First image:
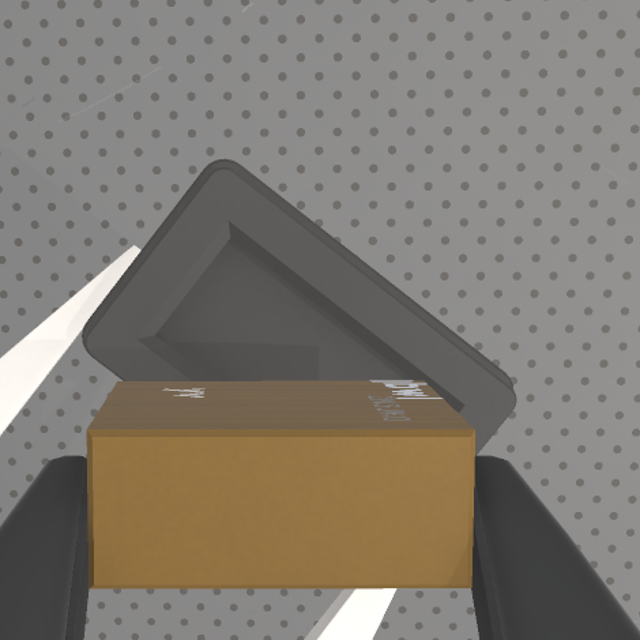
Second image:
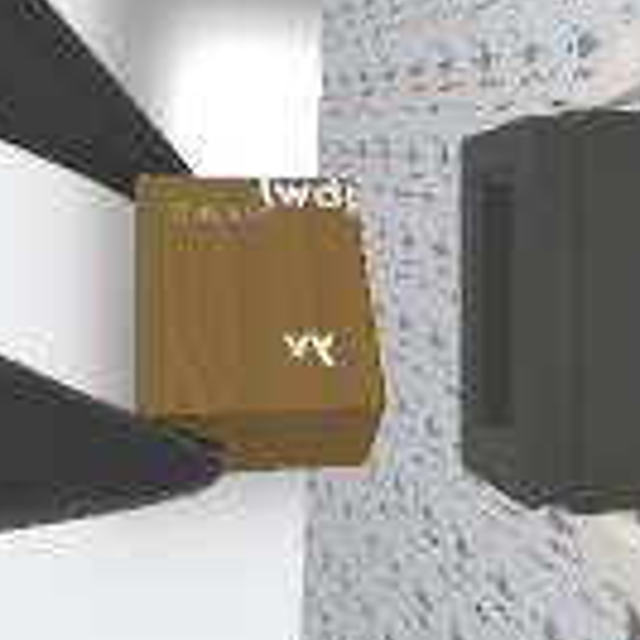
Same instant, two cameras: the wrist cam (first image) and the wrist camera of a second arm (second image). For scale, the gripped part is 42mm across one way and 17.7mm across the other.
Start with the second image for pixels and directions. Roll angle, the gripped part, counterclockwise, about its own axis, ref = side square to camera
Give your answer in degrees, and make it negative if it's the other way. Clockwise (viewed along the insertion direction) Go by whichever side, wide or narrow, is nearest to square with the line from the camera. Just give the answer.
35
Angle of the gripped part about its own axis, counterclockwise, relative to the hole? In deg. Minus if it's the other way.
38
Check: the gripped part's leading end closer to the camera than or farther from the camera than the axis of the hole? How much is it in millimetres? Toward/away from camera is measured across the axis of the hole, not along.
Closer, 8 mm
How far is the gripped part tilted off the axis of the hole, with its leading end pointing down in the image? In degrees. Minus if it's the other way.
0
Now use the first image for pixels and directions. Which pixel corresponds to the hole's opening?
[301, 372]
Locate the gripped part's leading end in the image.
[270, 443]
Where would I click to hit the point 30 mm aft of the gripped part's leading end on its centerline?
[279, 502]
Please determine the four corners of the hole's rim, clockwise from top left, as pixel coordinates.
[230, 238], [447, 407], [370, 502], [154, 336]
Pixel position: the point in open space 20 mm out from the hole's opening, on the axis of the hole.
[309, 394]
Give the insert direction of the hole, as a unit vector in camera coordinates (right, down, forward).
[0.00, -0.11, 0.99]
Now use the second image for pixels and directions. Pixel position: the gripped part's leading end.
[360, 317]
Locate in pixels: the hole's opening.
[491, 307]
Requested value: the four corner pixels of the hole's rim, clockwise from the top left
[473, 182], [511, 174], [511, 446], [473, 428]
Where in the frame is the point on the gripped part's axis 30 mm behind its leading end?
[160, 320]
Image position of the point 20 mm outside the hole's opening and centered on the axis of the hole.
[376, 309]
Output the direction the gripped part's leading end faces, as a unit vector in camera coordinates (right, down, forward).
[0.95, 0.00, 0.30]
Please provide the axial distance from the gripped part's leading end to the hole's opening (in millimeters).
24 mm
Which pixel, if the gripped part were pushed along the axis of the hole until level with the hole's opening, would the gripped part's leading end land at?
[507, 314]
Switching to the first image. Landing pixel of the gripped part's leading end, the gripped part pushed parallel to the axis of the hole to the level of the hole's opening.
[265, 409]
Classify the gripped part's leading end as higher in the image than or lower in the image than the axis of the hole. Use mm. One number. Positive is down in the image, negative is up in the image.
6
